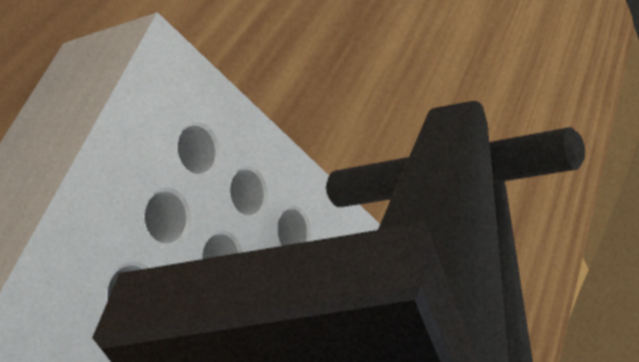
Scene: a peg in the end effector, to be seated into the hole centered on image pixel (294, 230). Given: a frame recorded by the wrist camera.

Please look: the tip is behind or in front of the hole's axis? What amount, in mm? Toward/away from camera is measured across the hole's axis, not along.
0 mm
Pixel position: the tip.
[334, 189]
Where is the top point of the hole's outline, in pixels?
[291, 208]
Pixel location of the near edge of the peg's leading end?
[325, 190]
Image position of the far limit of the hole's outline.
[308, 227]
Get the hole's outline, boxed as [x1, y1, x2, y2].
[279, 208, 309, 252]
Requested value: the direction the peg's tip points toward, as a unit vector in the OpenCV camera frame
[-0.87, 0.19, 0.46]
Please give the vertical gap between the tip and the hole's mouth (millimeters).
10
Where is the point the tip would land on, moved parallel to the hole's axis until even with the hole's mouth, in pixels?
[288, 197]
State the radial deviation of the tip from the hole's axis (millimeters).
6
